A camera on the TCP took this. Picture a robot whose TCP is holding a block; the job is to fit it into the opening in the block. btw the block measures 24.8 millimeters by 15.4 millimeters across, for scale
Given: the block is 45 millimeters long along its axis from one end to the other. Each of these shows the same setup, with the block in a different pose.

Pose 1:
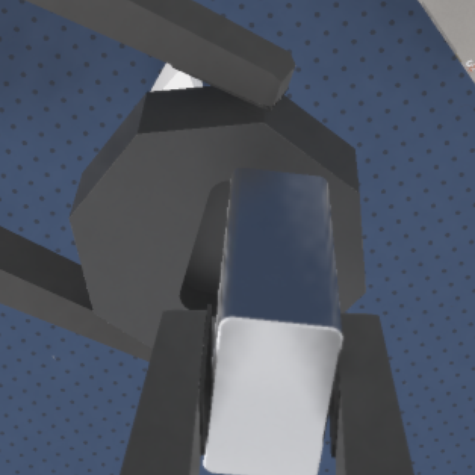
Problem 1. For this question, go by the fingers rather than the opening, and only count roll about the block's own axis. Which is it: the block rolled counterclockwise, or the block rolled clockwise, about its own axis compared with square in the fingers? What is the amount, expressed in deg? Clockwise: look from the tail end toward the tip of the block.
5.9° clockwise
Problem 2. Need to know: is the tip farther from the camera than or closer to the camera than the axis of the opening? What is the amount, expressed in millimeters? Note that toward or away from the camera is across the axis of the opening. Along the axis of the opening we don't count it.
13 mm closer
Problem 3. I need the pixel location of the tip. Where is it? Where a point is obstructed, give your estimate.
[271, 241]
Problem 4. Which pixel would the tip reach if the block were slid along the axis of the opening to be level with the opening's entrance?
[272, 197]
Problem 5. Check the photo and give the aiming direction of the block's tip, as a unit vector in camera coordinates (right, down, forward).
[0.00, -0.55, 0.84]
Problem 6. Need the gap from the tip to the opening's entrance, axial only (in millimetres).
14

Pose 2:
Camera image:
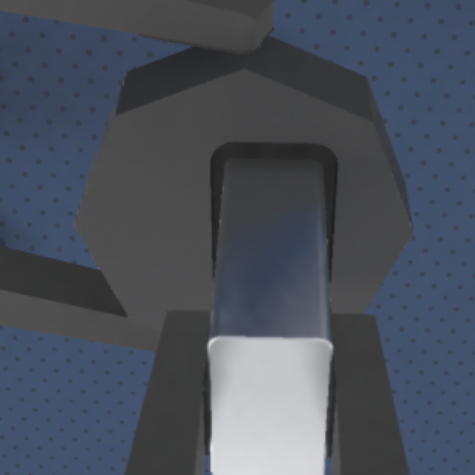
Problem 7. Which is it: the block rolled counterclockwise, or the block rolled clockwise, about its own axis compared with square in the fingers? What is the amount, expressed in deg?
0.0°
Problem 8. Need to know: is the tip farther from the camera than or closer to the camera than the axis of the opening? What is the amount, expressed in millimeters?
0 mm
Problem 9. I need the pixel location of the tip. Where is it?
[272, 226]
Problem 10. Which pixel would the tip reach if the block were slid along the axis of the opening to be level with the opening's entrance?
[272, 223]
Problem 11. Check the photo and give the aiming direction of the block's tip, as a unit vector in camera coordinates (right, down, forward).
[0.01, -0.62, 0.78]
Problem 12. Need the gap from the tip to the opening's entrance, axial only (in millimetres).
1

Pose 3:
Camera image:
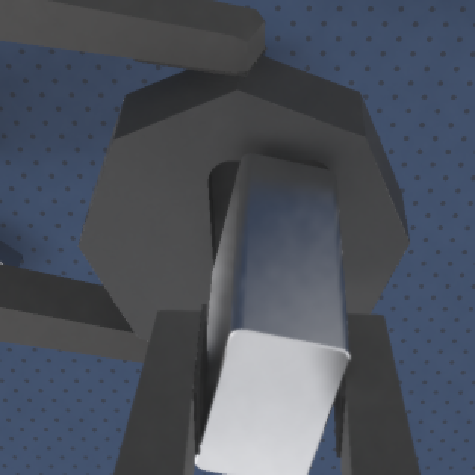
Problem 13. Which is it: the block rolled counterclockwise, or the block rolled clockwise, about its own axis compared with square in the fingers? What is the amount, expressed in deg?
12.6° clockwise
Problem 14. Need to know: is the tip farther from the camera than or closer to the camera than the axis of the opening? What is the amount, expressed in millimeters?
4 mm closer
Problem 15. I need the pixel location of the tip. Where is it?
[272, 227]
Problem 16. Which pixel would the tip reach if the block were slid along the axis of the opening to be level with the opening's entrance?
[272, 219]
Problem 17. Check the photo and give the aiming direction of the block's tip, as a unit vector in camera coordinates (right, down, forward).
[0.00, -0.62, 0.79]
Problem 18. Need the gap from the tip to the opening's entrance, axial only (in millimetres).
2

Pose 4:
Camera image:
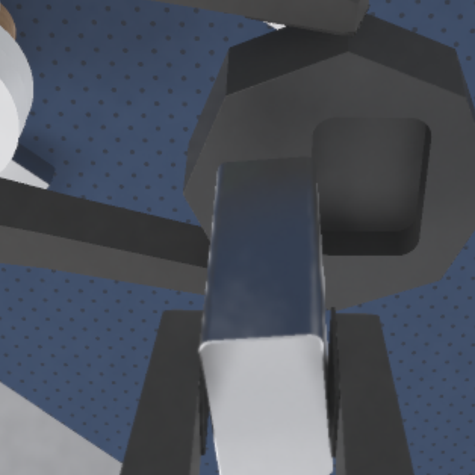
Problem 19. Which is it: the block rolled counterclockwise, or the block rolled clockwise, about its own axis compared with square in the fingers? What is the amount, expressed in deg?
6.1° counterclockwise
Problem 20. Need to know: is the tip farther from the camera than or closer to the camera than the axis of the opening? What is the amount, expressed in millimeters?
5 mm closer
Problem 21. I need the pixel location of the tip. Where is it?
[272, 226]
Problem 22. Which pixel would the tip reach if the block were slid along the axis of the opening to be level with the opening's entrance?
[273, 170]
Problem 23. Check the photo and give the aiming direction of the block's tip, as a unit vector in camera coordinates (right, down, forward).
[0.01, -0.62, 0.78]
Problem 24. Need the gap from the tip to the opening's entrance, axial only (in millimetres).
16

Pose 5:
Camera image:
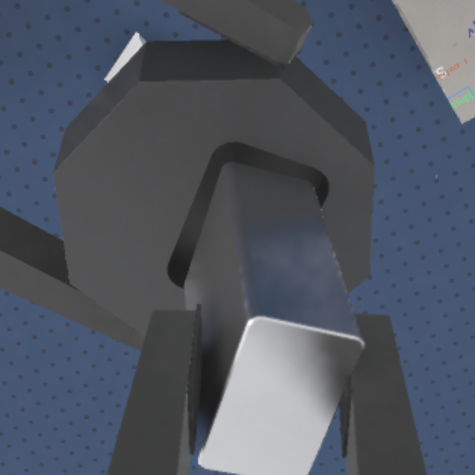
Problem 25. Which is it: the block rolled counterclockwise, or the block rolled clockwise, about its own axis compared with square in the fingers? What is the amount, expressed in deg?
17.0° clockwise
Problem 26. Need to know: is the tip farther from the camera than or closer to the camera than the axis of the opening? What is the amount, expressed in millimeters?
1 mm closer
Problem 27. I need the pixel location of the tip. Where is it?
[247, 238]
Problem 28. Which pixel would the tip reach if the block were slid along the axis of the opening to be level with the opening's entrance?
[247, 227]
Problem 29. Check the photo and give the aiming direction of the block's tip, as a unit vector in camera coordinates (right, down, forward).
[-0.11, -0.56, 0.82]
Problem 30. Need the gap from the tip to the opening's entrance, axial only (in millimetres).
3

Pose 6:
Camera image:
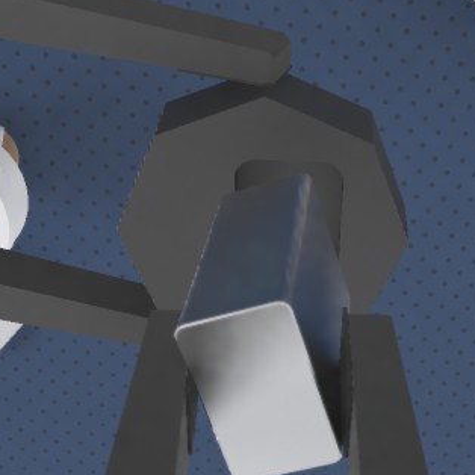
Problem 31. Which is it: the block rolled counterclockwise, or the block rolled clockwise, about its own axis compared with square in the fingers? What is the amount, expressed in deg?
19.1° counterclockwise
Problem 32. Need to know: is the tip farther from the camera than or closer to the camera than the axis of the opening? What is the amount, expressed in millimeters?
10 mm closer
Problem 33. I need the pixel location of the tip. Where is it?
[287, 251]
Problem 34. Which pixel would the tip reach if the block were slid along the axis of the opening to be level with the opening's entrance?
[292, 185]
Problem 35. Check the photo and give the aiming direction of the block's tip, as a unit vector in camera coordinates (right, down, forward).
[0.08, -0.49, 0.87]
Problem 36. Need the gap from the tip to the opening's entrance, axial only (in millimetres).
25

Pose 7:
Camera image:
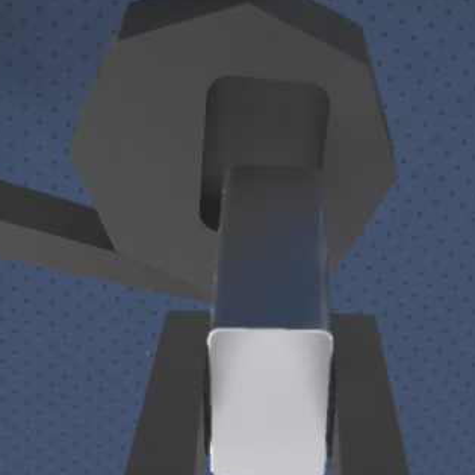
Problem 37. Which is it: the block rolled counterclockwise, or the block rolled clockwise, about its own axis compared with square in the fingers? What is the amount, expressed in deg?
0.0°
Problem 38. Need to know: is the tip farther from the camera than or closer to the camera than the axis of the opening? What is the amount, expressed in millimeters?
7 mm farther
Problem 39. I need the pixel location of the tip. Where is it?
[272, 234]
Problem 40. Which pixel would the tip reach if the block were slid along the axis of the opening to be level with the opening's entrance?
[273, 197]
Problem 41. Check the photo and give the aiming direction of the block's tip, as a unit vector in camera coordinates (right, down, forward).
[0.00, -0.58, 0.81]
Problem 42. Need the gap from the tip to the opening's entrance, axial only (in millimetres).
12
